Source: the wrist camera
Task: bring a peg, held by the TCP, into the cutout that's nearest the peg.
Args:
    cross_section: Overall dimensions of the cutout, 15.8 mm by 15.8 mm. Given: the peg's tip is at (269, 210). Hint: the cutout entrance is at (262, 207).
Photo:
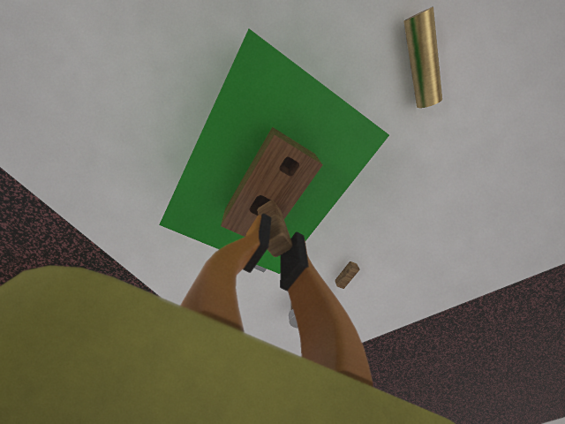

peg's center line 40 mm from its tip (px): (278, 245)
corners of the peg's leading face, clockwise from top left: (257, 208), (272, 200), (280, 211), (266, 220)
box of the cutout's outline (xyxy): [247, 193, 278, 220]
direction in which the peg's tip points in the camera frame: [-0.18, -0.51, 0.84]
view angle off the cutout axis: 28 degrees
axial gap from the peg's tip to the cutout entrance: 1.0 mm
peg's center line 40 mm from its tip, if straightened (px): (271, 244)
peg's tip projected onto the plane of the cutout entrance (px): (269, 209)

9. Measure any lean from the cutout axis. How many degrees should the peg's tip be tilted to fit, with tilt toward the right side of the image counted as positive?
6°

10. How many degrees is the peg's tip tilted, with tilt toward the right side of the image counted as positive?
-6°

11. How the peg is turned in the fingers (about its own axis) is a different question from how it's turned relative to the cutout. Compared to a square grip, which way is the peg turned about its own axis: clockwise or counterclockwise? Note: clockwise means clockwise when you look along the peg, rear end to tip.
clockwise

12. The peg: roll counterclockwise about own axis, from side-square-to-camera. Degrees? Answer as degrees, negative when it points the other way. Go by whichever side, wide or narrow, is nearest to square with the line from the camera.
19

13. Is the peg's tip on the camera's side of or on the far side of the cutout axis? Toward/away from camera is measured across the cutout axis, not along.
far side

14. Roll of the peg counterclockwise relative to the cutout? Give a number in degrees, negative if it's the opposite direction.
-27

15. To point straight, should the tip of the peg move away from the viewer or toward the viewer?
away

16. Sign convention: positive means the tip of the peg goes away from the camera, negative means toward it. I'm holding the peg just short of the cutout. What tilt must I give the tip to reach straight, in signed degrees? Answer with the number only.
2
